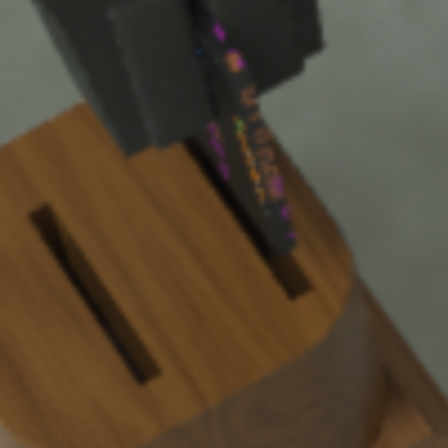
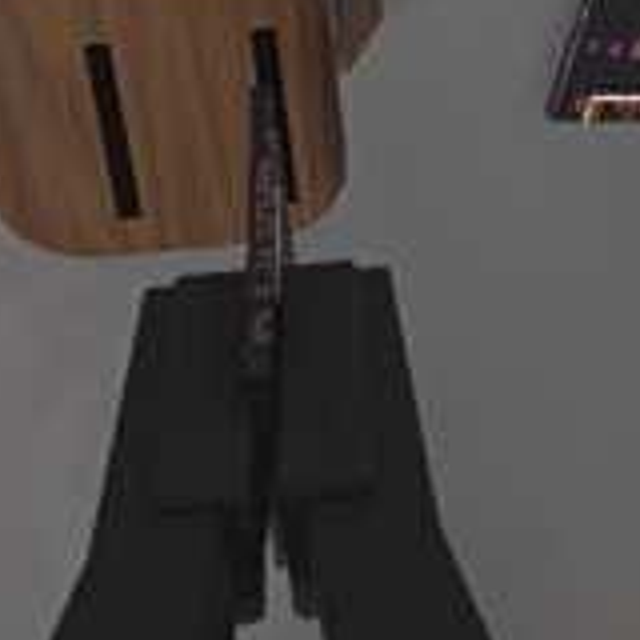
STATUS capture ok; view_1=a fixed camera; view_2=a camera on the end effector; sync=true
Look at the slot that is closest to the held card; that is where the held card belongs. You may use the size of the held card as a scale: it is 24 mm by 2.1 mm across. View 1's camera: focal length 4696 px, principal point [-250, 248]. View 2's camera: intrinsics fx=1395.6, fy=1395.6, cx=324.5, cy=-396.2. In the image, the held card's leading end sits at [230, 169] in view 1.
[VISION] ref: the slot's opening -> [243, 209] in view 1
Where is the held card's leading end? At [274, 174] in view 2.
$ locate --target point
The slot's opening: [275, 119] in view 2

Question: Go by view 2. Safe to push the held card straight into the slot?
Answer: Yes. It's lined up and straight, so guide it straight in.
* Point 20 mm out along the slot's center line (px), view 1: [211, 100]
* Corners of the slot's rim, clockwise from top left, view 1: [173, 132], [196, 119], [315, 288], [291, 302]
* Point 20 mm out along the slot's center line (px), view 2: [275, 275]
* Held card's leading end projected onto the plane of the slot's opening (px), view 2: [274, 119]
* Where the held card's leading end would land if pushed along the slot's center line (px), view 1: [242, 210]
